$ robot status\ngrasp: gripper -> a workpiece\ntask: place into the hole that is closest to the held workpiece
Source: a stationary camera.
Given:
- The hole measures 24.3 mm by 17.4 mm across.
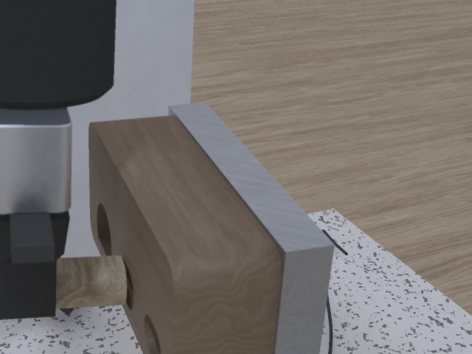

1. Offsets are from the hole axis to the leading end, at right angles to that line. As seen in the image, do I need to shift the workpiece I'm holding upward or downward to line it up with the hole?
downward
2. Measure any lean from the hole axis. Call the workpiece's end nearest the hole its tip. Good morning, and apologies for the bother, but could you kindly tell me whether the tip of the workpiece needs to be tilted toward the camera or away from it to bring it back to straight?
Away
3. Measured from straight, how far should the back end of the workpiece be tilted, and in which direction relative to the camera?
4°, toward the camera
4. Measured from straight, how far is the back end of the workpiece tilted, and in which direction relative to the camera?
4°, away from the camera
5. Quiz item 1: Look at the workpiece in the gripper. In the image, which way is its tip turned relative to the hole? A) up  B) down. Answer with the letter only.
B
